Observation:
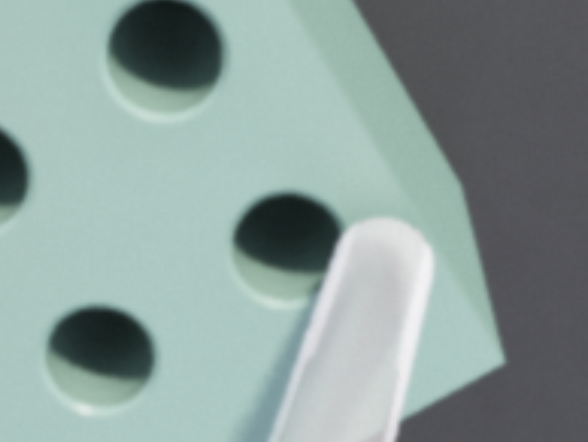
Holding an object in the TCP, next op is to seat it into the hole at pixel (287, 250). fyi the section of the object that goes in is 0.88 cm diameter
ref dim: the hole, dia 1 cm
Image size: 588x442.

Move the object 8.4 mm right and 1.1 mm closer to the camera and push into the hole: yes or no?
No. That move goes the wrong way. Swing the object's back end 9° right, pivoting on its tip. Move the object 8.4 mm left and 1.1 mm closer to the camera. Then push it straight in.
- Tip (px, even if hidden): (384, 261)
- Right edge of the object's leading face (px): (428, 260)
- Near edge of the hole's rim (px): (282, 196)
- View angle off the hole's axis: 20°
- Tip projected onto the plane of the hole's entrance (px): (383, 253)
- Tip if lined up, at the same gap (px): (287, 258)
